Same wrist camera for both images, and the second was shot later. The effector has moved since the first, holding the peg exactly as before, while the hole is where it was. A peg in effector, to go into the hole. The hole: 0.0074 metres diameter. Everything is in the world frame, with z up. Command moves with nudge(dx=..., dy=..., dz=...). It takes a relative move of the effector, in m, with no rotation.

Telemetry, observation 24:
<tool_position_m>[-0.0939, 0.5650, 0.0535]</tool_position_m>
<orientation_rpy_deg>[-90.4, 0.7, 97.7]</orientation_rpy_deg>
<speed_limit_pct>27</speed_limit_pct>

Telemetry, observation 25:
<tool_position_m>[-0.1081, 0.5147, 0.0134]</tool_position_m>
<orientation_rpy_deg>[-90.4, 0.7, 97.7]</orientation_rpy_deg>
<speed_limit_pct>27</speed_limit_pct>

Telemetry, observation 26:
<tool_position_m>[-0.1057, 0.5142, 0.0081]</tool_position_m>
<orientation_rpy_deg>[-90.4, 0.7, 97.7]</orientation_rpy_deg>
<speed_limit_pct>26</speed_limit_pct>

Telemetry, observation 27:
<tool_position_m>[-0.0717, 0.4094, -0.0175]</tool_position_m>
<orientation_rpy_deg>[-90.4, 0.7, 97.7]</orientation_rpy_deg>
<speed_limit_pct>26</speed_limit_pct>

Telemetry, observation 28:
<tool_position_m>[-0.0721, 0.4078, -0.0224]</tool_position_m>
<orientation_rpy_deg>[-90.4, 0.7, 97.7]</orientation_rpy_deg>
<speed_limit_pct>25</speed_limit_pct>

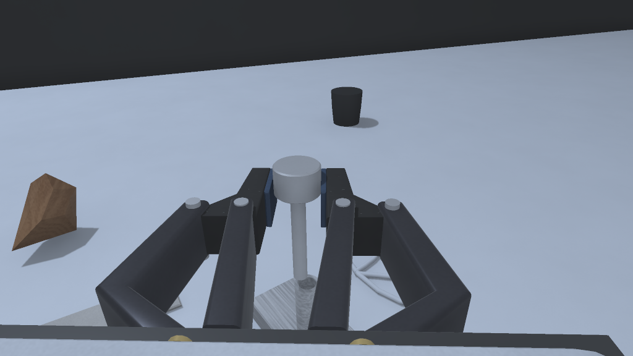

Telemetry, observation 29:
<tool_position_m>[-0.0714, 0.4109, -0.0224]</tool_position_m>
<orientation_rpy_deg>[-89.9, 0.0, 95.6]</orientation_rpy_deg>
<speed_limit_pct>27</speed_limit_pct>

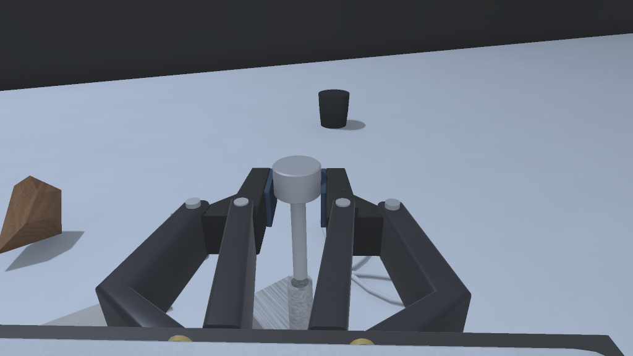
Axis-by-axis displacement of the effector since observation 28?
[0.0007, 0.0031, 0.0000]
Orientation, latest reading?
[-89.9, 0.0, 95.6]
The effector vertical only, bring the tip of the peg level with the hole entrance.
nudge(dx=0.0000, dy=0.0000, dz=-0.0020)
